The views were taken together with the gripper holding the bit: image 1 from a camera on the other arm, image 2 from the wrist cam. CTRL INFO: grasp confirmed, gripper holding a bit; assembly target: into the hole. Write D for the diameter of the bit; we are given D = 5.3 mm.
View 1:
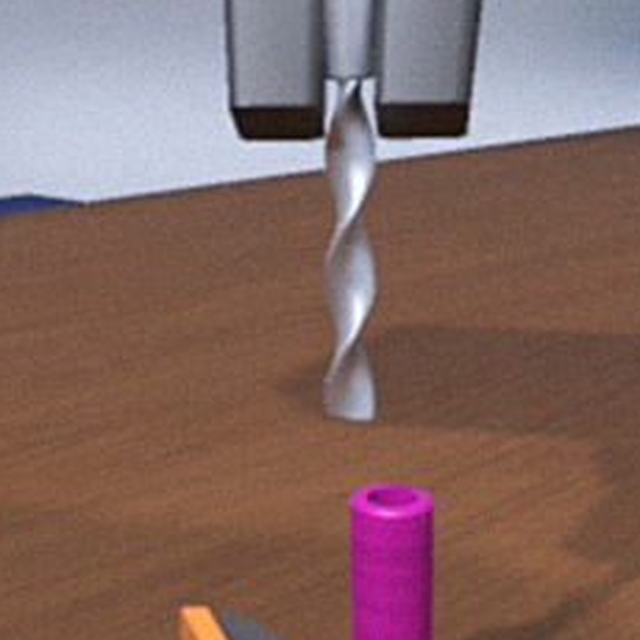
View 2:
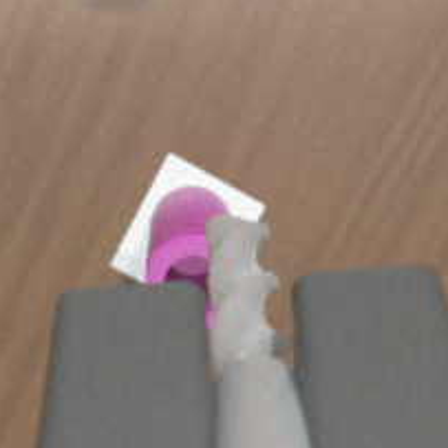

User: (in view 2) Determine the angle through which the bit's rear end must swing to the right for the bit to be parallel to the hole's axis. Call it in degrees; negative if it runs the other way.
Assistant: 0.2

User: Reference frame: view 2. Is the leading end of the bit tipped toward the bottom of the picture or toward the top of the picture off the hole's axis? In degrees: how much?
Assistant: up, 4.2°

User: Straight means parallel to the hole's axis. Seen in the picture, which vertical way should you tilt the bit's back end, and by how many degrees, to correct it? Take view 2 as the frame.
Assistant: Up, 4.2°

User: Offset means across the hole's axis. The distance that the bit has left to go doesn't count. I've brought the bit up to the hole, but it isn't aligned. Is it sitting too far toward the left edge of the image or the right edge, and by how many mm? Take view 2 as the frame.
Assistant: The right edge, 3.7 mm

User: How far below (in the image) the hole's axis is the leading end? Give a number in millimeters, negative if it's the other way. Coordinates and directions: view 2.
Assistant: -7.5
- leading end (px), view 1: [349, 415]
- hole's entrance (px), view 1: [391, 497]
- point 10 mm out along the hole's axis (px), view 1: [391, 414]
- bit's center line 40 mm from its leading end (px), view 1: [349, 41]
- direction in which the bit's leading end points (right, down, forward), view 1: [0.05, 0.98, 0.20]
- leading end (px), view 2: [237, 230]
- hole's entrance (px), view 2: [193, 285]
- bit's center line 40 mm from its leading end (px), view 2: [258, 416]
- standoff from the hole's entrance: 12.3 mm
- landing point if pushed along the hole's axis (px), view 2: [233, 202]
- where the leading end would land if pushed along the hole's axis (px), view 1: [350, 520]

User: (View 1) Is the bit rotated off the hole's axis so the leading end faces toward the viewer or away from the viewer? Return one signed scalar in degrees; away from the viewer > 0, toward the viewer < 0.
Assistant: -4.2
